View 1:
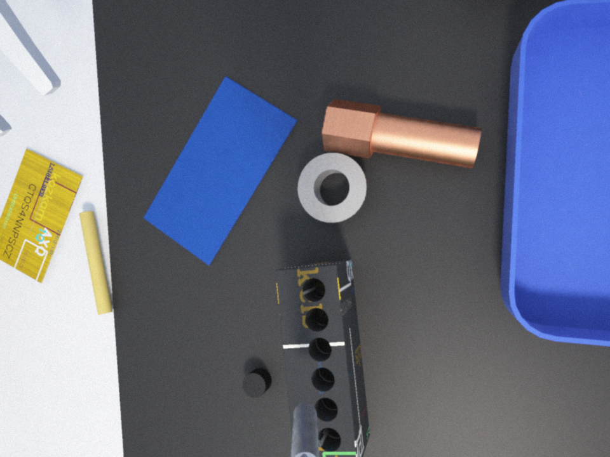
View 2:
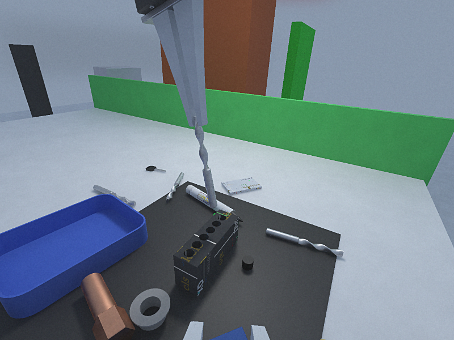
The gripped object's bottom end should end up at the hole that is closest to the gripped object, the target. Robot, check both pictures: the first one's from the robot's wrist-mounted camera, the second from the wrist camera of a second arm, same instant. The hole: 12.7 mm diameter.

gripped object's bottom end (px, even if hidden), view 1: (305, 413)
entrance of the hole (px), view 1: (322, 379)
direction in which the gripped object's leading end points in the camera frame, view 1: [0.00, 0.00, 1.00]
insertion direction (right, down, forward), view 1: [0.25, 0.01, 0.97]
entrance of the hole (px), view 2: (210, 230)
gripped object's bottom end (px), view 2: (213, 206)
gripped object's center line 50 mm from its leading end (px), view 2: (206, 170)
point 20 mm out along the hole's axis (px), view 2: (210, 218)
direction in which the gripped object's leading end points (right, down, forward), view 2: [0.16, 0.94, 0.29]
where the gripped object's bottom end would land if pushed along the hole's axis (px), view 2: (213, 228)
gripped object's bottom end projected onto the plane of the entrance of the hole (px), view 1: (321, 389)
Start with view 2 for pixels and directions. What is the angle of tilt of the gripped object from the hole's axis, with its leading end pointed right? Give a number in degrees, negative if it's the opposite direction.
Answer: 11
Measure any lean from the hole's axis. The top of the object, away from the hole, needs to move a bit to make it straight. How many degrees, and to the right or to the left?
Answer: 11° to the right
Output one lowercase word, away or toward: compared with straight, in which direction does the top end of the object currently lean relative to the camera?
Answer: away
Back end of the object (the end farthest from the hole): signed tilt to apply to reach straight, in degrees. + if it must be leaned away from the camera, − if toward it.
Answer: -9°
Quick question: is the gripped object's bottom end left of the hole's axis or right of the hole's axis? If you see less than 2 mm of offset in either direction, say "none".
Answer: right
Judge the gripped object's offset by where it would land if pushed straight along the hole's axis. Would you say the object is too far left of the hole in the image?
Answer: No
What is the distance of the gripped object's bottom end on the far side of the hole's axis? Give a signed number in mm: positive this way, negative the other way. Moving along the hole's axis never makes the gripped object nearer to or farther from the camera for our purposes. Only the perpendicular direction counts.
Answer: 4
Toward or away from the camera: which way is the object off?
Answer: Away from the camera
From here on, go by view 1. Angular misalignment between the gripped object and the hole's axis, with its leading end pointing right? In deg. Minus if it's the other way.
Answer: -14
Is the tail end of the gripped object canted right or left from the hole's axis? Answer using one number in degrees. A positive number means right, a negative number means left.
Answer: 14
